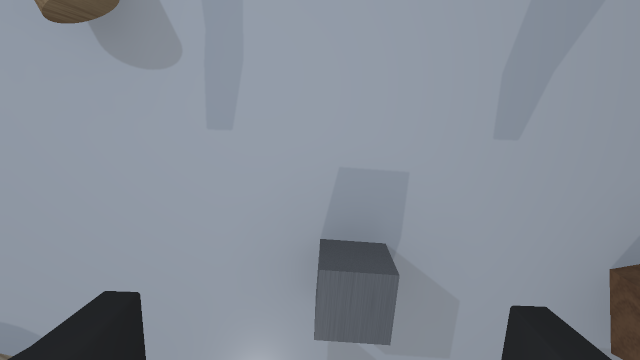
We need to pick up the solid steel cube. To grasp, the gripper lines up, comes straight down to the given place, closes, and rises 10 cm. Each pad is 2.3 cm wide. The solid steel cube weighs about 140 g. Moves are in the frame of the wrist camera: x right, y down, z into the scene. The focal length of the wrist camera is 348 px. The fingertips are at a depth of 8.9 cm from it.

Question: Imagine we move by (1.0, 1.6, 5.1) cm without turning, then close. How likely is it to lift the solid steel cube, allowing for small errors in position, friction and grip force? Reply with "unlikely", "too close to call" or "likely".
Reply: likely
